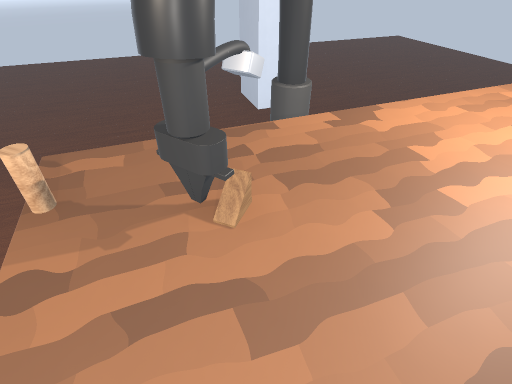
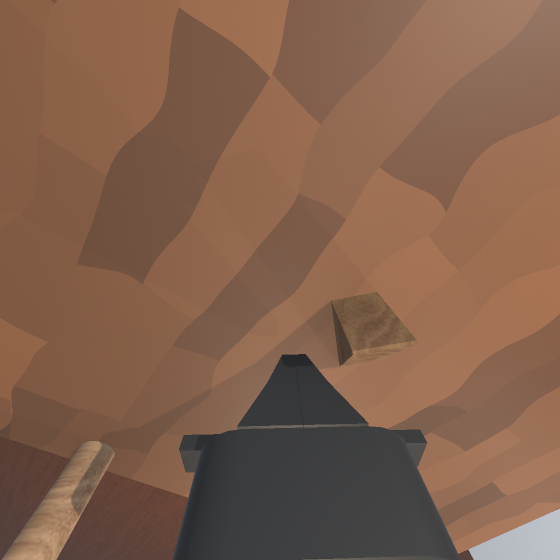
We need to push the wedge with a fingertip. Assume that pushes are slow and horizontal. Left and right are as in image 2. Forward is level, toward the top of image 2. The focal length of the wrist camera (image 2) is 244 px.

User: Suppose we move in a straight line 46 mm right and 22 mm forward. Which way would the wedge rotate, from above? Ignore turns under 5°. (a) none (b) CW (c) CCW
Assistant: c

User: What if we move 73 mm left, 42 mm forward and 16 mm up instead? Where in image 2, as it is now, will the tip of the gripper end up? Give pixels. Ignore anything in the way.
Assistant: (136, 315)

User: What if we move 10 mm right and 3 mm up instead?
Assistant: (311, 362)
